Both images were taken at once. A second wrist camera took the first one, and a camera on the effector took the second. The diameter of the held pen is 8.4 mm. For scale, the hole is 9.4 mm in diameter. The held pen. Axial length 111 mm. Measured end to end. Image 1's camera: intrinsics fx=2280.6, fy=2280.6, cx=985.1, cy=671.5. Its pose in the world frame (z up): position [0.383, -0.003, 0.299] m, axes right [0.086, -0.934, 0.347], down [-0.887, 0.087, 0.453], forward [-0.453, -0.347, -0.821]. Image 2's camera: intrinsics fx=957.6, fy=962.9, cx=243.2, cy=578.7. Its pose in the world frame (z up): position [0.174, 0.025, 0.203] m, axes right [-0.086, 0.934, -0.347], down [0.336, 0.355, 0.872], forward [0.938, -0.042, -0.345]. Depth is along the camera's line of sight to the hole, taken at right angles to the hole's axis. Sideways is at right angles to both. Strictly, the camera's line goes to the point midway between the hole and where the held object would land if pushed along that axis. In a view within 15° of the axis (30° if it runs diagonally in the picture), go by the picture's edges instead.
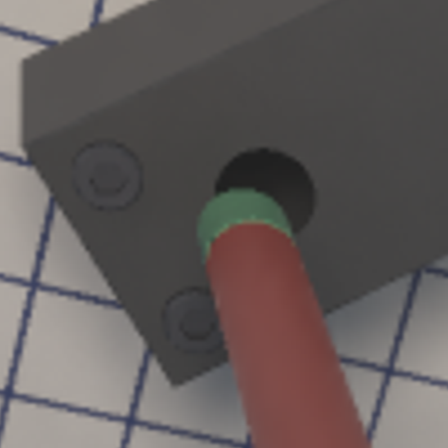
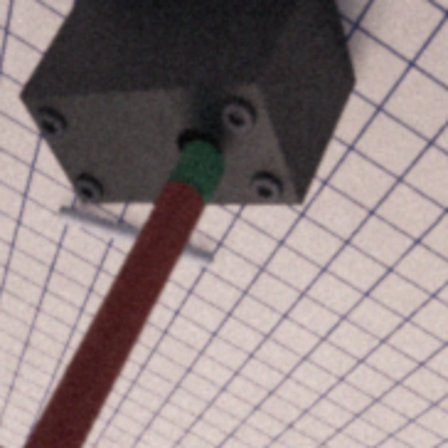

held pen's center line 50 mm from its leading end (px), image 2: [94, 368]
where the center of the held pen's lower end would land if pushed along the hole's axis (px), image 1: [240, 220]
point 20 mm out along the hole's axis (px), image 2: [159, 228]
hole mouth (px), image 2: [199, 149]
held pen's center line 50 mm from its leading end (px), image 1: [304, 424]

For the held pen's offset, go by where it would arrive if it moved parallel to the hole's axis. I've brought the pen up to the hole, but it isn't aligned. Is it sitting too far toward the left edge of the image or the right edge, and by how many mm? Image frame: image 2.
The right edge, 1.7 mm
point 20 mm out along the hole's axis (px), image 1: [285, 259]
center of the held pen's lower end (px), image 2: [206, 156]

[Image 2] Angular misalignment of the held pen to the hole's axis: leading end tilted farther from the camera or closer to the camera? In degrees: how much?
0°
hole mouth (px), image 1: [265, 196]
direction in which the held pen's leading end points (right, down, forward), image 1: [-0.36, -0.46, 0.81]
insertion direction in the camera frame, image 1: [-0.35, -0.45, 0.82]
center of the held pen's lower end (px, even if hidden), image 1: [242, 229]
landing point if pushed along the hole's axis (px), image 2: [212, 144]

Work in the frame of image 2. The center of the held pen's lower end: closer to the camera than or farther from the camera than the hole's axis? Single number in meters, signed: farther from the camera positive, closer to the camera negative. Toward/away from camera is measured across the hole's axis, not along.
-0.0029

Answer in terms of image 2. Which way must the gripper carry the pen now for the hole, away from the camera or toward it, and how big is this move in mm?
Away from the camera, 2.9 mm.

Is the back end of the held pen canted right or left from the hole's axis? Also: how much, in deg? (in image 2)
left, 1°
